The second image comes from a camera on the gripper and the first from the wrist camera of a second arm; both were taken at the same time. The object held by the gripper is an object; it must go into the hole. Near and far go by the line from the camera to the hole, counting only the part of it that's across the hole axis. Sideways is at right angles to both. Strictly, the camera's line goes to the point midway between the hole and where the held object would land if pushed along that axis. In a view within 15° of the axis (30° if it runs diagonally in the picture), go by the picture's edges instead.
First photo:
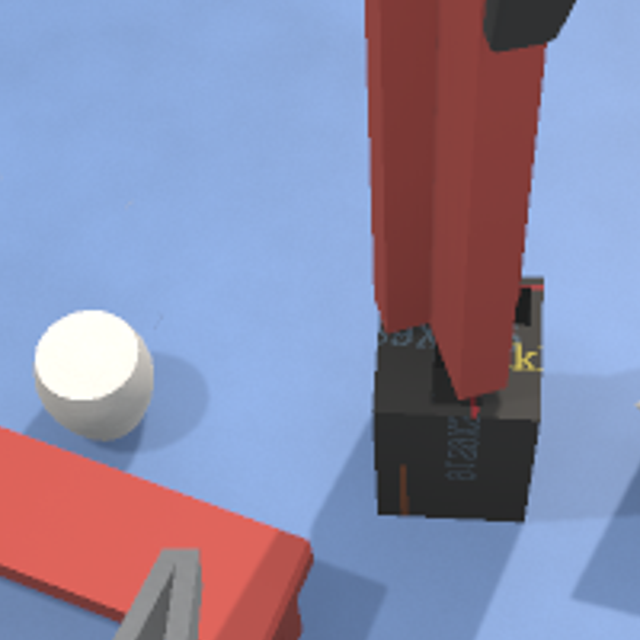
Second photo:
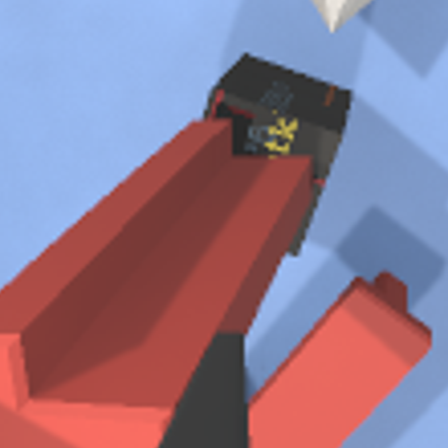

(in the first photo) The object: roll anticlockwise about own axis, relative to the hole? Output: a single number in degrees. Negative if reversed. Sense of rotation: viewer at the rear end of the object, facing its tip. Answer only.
+20
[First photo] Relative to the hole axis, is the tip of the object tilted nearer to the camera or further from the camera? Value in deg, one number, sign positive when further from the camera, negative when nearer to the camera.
-3
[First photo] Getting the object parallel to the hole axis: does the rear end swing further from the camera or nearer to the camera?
nearer
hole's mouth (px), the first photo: x=459, y=343
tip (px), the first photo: x=460, y=340
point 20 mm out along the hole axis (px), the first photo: x=462, y=284
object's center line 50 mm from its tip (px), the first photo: x=470, y=160
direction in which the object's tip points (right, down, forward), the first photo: [0.01, 0.51, 0.86]
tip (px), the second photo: x=254, y=175
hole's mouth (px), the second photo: x=255, y=174
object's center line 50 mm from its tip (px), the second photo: x=198, y=254
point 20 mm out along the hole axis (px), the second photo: x=241, y=203
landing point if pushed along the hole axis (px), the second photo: x=255, y=174
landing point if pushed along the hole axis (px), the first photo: x=460, y=343
